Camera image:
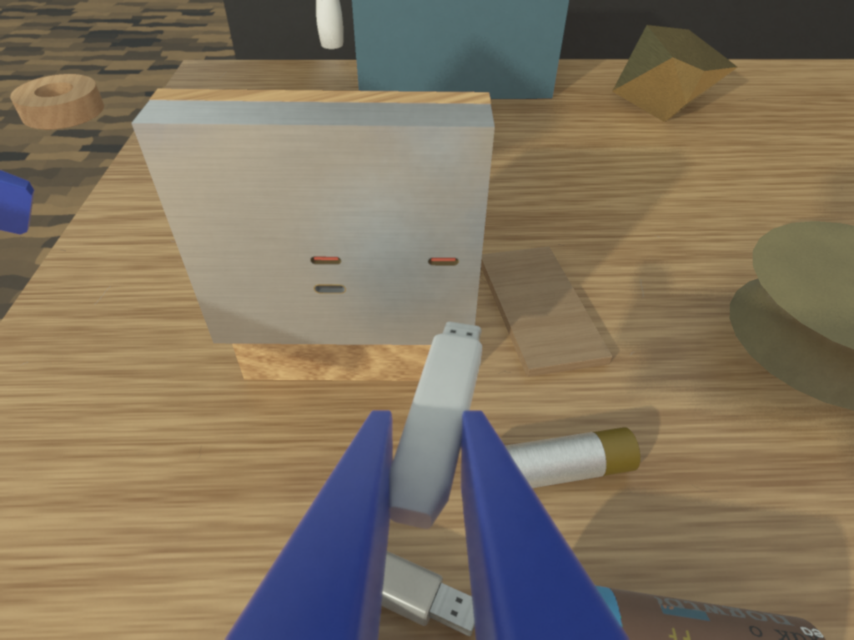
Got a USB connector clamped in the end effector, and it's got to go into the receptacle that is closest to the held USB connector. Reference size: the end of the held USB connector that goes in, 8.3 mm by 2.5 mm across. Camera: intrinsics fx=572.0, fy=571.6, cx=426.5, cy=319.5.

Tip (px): (463,327)
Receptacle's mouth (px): (443,261)
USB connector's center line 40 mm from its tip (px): (422,476)
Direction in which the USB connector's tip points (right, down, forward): [0.23, -0.64, 0.73]
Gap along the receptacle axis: 3.48 cm
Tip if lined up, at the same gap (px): (446,354)
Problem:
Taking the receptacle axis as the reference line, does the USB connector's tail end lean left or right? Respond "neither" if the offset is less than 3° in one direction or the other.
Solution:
Left
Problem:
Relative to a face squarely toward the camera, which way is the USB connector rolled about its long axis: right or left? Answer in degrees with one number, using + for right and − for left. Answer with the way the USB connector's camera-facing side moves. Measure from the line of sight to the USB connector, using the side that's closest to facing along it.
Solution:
-9
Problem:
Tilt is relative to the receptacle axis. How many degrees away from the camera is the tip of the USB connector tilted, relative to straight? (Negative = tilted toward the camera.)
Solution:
5°
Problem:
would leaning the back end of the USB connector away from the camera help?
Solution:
yes
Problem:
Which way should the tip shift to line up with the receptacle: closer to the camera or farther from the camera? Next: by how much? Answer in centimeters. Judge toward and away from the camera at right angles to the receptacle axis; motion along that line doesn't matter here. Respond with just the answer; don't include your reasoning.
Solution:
Farther, 0.90 cm
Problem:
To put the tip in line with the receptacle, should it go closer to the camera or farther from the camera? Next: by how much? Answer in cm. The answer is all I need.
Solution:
Farther, 0.90 cm
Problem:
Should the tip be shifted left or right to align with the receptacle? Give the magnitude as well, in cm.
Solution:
Left, 0.43 cm
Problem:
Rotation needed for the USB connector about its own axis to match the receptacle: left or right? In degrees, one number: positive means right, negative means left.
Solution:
+1
